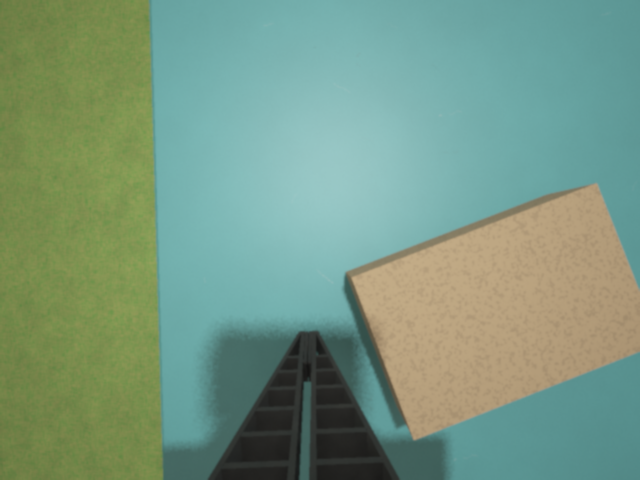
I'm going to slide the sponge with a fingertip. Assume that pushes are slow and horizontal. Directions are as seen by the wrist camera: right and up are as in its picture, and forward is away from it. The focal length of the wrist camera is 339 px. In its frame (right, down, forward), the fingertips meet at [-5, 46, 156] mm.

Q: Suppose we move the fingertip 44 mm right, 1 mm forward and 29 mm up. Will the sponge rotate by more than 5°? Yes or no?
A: Yes

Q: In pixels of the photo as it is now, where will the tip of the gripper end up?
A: [404, 276]

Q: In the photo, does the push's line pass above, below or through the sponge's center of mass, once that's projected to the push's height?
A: Above it

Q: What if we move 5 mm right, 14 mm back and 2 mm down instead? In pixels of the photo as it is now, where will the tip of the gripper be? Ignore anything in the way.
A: [319, 354]
